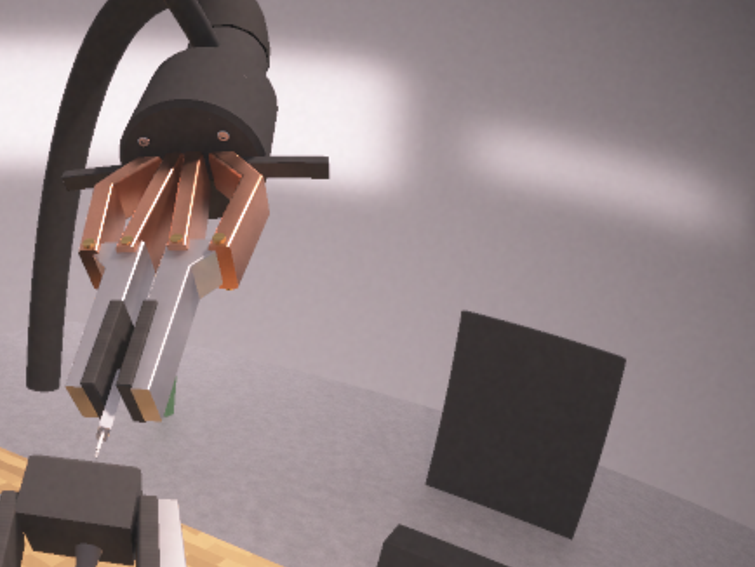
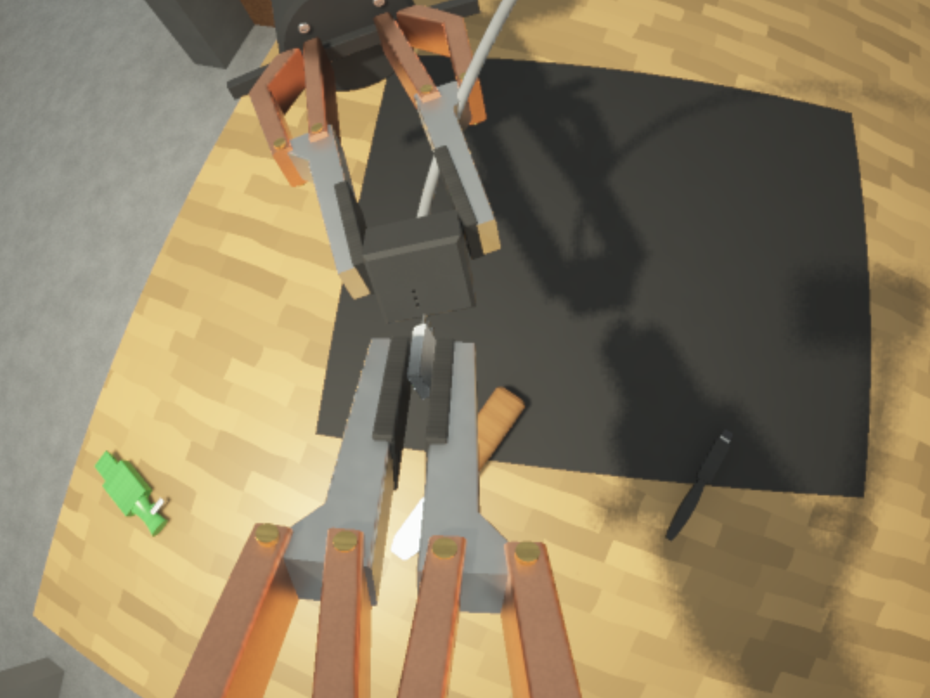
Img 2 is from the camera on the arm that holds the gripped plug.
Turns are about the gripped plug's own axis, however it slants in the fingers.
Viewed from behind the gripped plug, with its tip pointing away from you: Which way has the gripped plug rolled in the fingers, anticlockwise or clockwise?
anticlockwise
